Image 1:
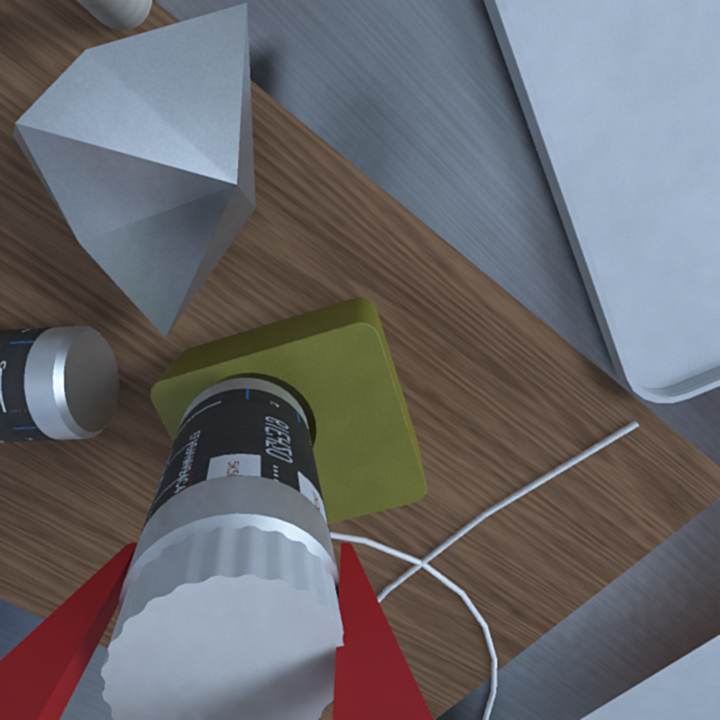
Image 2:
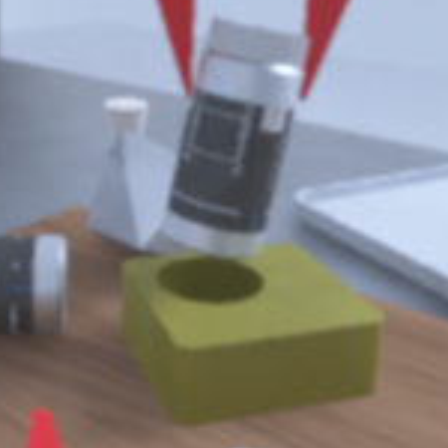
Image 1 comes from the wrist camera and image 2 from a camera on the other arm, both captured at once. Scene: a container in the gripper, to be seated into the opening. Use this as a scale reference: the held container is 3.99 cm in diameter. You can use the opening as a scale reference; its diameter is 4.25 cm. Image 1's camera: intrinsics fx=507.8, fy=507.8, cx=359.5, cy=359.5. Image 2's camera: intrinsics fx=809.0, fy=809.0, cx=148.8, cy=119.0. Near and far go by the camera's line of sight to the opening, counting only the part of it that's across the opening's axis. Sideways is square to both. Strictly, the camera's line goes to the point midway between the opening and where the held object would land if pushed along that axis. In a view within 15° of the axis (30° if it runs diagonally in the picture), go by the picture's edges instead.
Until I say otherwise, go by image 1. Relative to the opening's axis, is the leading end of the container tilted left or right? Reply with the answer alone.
left

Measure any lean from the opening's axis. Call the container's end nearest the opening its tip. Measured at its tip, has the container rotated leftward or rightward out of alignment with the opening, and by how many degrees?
Leftward, 8°

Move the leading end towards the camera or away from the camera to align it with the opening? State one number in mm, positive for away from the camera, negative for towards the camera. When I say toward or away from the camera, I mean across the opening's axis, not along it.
+4.8

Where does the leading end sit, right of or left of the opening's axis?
left

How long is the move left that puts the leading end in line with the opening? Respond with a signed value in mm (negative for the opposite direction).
-2.3

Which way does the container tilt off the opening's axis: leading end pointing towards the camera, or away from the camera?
away

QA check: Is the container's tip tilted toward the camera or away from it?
The tip is tilted 9° away from the camera.
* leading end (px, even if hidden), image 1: (245, 434)
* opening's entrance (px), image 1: (255, 428)
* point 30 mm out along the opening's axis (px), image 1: (236, 480)
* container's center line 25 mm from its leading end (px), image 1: (243, 474)
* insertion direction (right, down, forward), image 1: [0.00, -0.39, 0.92]
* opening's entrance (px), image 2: (210, 278)
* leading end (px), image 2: (209, 243)
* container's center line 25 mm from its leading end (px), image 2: (223, 182)
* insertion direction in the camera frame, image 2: [-0.03, 0.97, 0.25]
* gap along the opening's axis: 12.9 mm
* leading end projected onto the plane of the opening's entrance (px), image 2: (208, 273)
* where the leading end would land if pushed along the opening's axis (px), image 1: (253, 414)
